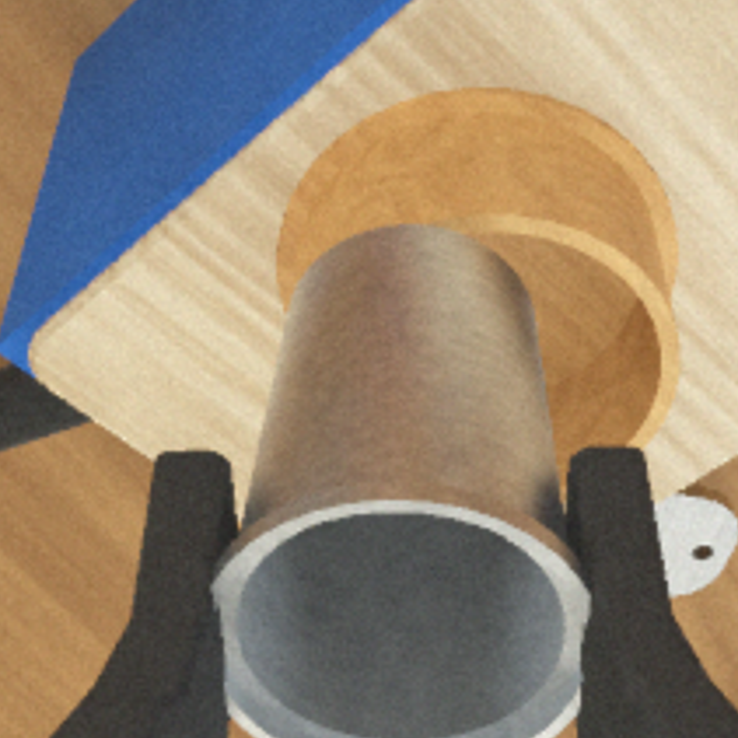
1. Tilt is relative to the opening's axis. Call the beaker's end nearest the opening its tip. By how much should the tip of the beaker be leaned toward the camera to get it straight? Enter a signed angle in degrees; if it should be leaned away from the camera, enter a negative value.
4°

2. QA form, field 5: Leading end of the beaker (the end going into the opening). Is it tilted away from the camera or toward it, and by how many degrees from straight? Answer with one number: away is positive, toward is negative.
4°

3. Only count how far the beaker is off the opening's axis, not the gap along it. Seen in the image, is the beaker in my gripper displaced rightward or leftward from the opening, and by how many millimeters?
Leftward, 6.5 mm

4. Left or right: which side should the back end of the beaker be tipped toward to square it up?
Right

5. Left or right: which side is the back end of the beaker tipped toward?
Left

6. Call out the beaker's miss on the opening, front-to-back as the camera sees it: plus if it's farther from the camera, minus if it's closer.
-7.6 mm
